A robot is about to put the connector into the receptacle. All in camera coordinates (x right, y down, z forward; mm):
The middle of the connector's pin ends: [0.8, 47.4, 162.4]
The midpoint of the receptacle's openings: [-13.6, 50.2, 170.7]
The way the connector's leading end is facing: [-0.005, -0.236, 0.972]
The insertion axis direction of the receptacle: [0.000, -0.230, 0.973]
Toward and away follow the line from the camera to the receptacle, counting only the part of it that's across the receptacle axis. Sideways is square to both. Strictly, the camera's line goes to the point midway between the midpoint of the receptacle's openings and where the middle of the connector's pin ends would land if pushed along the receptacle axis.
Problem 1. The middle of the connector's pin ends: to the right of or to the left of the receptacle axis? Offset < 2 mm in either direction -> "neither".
right

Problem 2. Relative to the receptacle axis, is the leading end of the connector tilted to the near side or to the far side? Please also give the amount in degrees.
0°

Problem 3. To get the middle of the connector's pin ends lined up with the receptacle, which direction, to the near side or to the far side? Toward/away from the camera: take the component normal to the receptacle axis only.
far side
